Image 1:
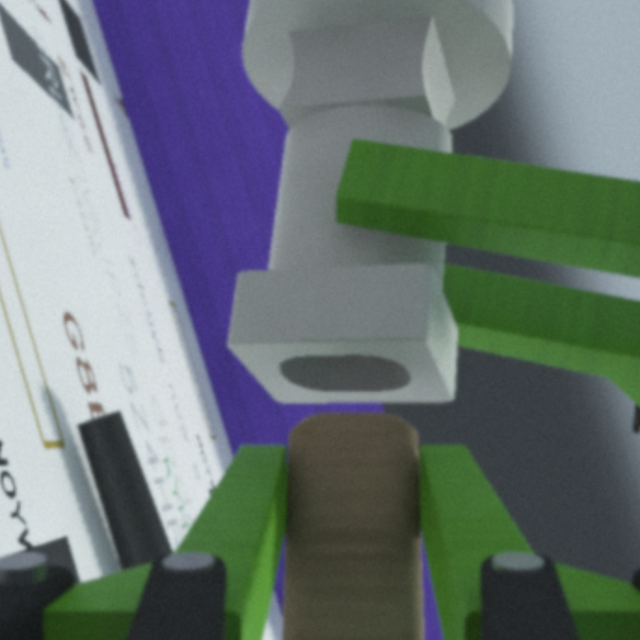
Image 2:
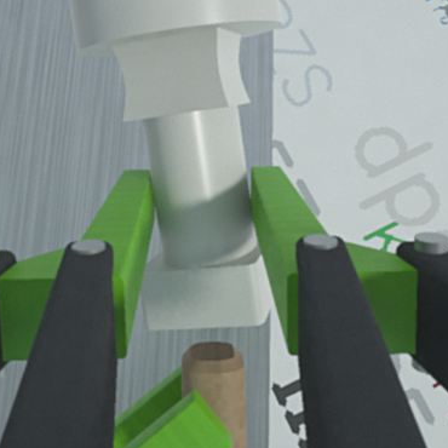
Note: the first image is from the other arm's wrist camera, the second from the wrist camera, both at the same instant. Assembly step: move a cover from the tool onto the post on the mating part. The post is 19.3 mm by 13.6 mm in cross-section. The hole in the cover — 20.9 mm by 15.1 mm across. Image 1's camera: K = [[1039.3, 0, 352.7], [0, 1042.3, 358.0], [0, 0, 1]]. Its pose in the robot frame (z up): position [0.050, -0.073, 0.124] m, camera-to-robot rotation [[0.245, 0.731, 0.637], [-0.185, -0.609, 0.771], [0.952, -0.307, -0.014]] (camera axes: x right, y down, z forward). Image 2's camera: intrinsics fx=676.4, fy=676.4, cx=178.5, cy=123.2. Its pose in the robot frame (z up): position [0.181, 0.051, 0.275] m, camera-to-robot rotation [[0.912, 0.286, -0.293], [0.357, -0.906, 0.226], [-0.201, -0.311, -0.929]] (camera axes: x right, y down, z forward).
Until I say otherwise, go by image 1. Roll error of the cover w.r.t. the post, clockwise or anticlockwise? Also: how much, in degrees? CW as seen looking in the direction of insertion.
Clockwise, 14°

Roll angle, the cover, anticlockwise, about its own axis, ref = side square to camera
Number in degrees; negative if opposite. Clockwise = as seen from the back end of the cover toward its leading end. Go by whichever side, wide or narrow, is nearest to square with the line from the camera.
-17

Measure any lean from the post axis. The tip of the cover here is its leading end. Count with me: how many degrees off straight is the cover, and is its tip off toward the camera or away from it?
7 degrees, away from the camera.

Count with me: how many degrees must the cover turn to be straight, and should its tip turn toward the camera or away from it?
7 degrees, toward the camera.

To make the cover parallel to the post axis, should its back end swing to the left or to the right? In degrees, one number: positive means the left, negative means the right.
5

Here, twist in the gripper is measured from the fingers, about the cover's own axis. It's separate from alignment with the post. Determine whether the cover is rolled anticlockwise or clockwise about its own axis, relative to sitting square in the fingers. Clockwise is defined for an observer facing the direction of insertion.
Clockwise

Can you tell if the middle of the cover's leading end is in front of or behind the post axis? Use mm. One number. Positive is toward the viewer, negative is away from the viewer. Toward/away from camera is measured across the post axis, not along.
-1.7

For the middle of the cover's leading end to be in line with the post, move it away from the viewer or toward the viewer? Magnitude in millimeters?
Toward, 1.7 mm

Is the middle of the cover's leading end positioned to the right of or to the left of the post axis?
Left
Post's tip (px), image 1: [353, 426]
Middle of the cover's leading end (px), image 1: [344, 374]
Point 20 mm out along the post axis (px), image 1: [353, 313]
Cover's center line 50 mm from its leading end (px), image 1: [370, 111]
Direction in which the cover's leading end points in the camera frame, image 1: [-0.09, 0.92, -0.38]
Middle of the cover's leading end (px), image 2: [218, 304]
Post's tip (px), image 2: [212, 350]
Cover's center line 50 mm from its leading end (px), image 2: [186, 82]
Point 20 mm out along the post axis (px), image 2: [209, 259]
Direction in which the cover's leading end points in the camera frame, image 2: [0.14, 0.99, 0.03]
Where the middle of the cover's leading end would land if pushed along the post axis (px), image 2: [219, 348]
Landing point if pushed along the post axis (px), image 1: [344, 431]

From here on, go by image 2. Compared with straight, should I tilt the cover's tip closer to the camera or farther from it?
Closer to the camera.

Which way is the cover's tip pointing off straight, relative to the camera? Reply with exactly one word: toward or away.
away
